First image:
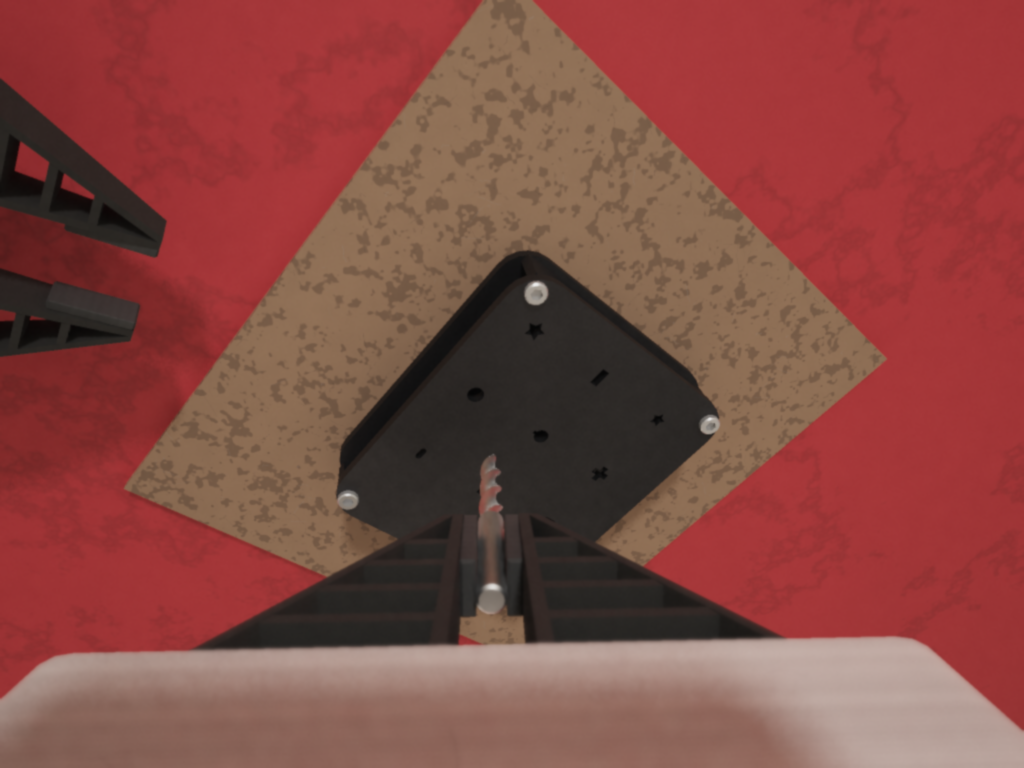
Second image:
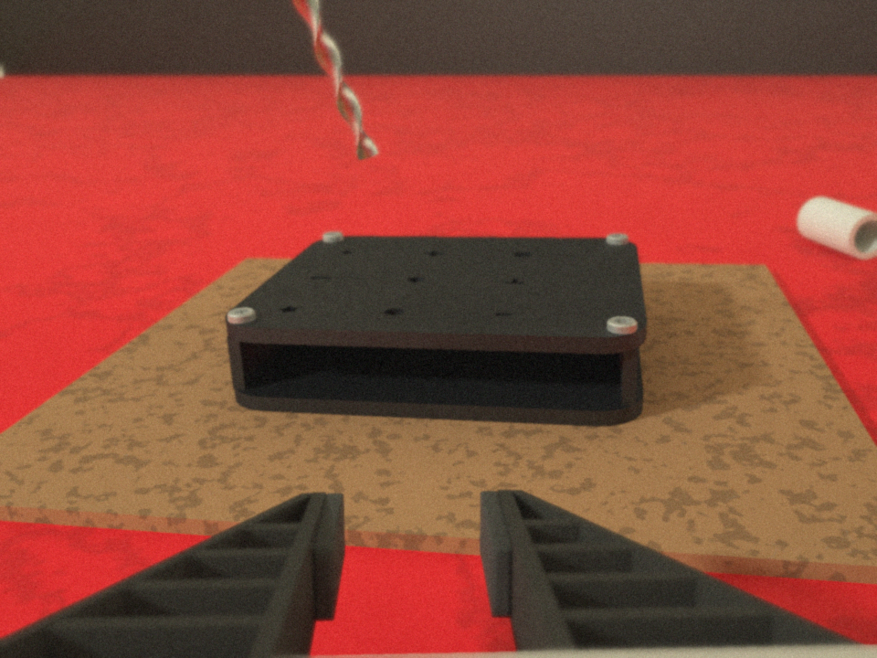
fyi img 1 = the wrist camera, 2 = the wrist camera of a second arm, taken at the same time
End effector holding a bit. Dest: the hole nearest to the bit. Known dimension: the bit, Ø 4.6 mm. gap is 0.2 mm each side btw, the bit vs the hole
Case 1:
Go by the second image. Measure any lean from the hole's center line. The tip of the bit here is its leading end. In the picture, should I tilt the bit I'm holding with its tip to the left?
Yes
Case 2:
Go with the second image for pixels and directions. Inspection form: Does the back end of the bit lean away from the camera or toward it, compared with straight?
The back end leans 15.9° toward the camera.
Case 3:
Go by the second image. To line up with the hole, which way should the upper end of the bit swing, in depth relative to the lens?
Away from the lens
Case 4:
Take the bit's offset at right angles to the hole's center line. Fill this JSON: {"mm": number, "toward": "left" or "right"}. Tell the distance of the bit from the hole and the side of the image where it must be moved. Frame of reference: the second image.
{"mm": 3.7, "toward": "right"}
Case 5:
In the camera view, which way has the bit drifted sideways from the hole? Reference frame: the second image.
To the left
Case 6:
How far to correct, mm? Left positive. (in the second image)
-3.7 mm
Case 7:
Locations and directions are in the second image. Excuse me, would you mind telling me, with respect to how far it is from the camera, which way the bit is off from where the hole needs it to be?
Too near the camera
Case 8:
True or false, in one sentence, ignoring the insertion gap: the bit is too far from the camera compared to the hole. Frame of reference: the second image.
False, it is not too far from the camera.
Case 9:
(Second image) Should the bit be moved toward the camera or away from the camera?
away from the camera
